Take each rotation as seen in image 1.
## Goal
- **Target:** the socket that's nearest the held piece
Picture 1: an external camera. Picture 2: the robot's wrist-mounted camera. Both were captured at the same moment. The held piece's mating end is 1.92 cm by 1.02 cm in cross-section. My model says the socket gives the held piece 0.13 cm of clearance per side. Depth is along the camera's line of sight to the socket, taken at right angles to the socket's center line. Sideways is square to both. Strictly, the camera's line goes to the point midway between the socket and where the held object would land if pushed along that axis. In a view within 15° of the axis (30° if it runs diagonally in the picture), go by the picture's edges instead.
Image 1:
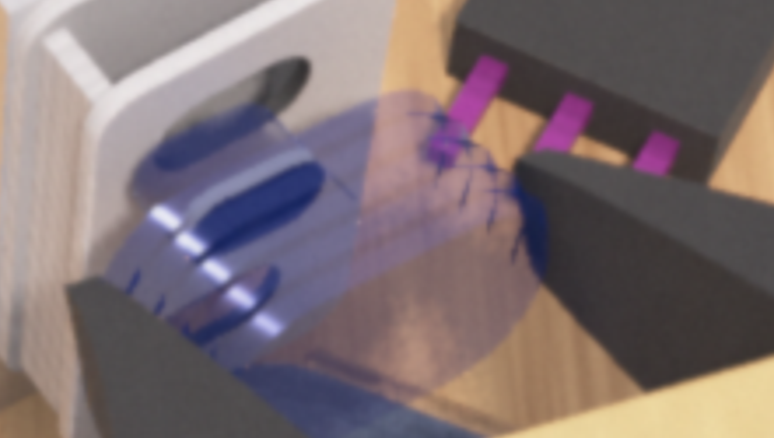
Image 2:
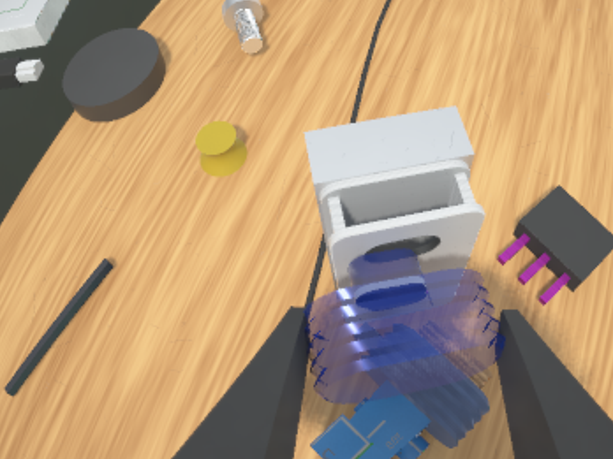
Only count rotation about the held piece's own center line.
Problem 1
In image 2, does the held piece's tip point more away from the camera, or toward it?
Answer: away
